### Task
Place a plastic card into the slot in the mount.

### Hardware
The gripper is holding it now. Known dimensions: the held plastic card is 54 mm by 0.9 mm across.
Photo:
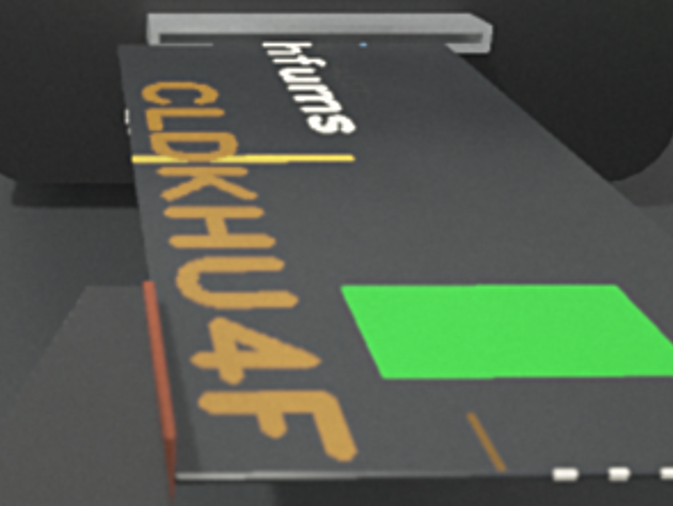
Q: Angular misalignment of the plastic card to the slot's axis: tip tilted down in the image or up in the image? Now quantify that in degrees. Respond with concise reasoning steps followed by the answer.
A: Tip at x=281, y=45
50 mm back along its center line: x=384, y=205
If it were straight, that would be at x=383, y=166
The difference has a component of 40.3 px down in the image
At about 8.48 px/mm, that's 40.3 / 8.48 = 4.8 mm
Its tail end leans asin(4.8 / 50) = 6° that way, so its tip points up in the image
=> up, 6°
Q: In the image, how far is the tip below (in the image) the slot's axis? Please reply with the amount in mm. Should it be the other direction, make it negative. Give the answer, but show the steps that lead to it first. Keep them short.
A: Tip at x=281, y=45, slot at x=320, y=38
Gap along the axis ≈ 4.2 mm
Pushed straight in, it lands at x=275, y=39
Its miss has a component of 0.8 px down in the image
Scale that way ≈ 5.71 px/mm
Offset = 0.8 / 5.71 = 0.1 mm
=> 0.1
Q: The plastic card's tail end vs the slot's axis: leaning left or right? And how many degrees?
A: right, 1°
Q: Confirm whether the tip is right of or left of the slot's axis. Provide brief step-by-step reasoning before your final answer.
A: Tip at x=281, y=45, slot at x=320, y=38
Gap along the axis ≈ 4.2 mm
Pushed straight in, it lands at x=275, y=39
Its miss has a component of 45.1 px left
Scale that way ≈ 5.88 px/mm
Offset = 45.1 / 5.88 = 7.7 mm
=> left
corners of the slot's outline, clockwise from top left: x=161, y=33, x=480, y=33, x=478, y=44, x=161, y=44
